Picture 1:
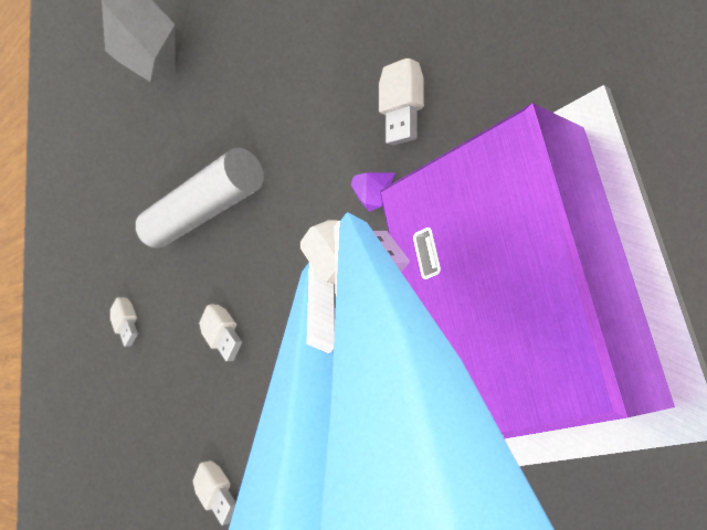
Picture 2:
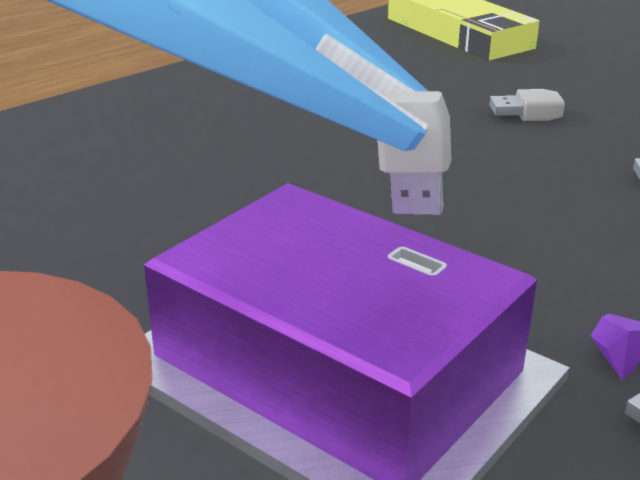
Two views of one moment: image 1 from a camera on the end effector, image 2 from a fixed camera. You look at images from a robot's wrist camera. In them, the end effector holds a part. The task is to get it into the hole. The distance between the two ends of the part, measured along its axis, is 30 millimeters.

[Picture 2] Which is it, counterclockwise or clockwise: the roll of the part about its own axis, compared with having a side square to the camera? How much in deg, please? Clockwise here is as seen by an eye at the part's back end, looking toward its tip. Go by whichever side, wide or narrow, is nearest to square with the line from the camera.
clockwise, 11°

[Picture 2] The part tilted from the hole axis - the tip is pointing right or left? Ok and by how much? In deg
right, 6°

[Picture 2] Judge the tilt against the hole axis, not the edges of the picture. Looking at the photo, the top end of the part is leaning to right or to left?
left

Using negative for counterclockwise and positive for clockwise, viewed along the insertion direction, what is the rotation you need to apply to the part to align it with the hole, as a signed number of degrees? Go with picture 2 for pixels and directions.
+24°

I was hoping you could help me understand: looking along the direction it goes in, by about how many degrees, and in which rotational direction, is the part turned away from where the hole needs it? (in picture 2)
24° counterclockwise

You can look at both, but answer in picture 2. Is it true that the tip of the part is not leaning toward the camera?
No
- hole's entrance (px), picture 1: (426, 253)
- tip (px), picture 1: (394, 251)
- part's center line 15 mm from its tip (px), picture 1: (358, 252)
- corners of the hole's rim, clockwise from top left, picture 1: (415, 236), (428, 230), (438, 270), (424, 276)
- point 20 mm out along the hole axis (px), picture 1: (380, 247)
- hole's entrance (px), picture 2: (417, 260)
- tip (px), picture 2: (418, 210)
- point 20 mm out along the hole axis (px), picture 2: (421, 191)
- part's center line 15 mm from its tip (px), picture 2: (415, 154)
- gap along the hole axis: 14.4 mm
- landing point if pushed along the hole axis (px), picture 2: (414, 259)
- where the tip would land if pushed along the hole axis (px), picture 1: (427, 255)

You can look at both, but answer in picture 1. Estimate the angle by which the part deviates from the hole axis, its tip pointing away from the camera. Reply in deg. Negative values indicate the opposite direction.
4

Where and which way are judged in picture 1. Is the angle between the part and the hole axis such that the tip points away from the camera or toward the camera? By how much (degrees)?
away, 4°
